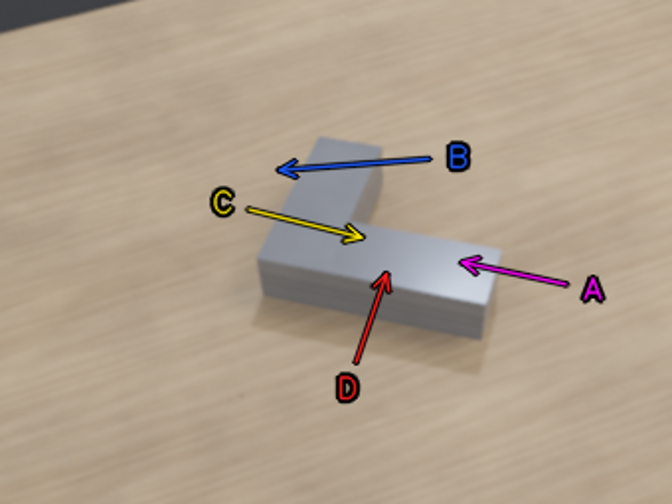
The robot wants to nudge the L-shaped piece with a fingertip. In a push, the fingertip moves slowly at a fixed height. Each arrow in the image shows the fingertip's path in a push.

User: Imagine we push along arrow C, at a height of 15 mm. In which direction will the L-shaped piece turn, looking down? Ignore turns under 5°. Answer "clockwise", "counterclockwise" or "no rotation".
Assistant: no rotation
